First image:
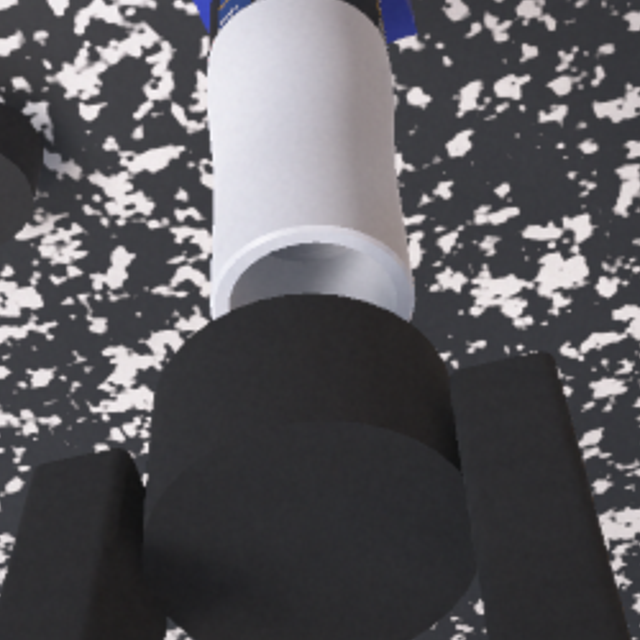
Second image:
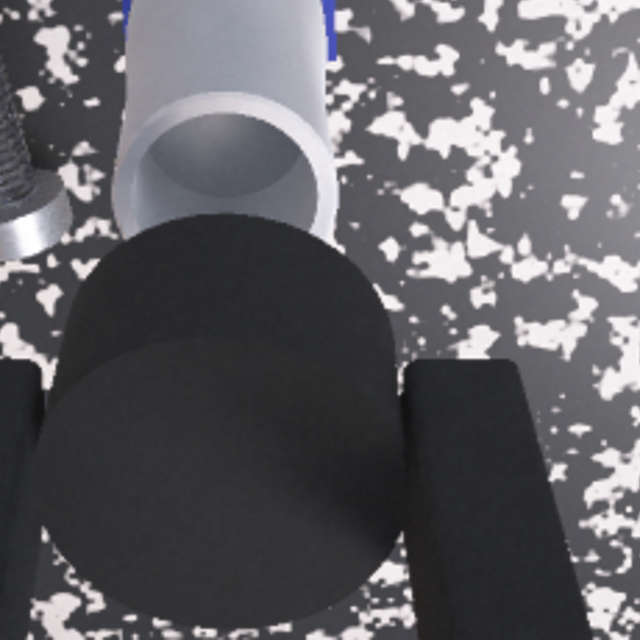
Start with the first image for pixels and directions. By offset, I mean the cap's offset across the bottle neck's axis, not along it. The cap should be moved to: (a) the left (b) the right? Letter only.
b

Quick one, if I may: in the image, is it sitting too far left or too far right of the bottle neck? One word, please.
left

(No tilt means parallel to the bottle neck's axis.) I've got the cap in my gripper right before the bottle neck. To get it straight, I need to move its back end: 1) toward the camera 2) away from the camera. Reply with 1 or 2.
2

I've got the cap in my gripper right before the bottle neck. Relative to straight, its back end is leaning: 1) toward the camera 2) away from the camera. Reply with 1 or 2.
1

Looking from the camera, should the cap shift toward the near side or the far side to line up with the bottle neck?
Far side
